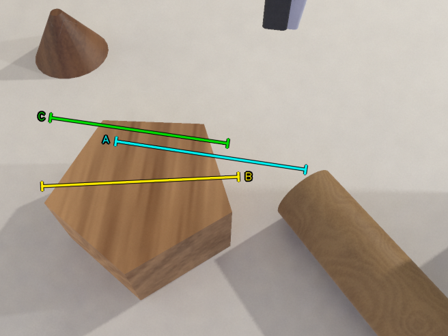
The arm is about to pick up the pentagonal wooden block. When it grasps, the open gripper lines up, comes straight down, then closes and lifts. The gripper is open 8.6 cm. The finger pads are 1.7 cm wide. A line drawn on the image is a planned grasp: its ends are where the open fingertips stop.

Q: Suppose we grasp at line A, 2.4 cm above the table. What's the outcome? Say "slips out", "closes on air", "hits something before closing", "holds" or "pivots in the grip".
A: hits something before closing
